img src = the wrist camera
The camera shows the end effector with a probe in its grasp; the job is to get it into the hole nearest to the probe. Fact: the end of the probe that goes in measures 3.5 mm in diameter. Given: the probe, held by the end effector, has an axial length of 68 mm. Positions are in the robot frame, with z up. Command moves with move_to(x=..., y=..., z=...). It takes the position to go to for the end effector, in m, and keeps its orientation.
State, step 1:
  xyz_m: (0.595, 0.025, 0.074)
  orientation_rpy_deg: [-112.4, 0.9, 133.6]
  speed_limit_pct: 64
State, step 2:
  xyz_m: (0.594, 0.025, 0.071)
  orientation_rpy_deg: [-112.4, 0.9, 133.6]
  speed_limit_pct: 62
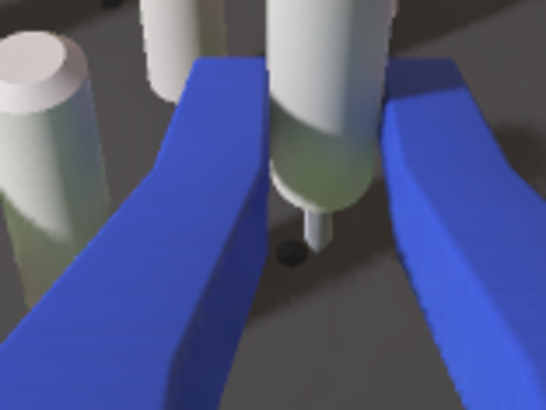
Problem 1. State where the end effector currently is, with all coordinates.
(0.594, 0.025, 0.071)
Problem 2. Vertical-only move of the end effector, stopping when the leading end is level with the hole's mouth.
move_to(x=0.594, y=0.025, z=0.062)
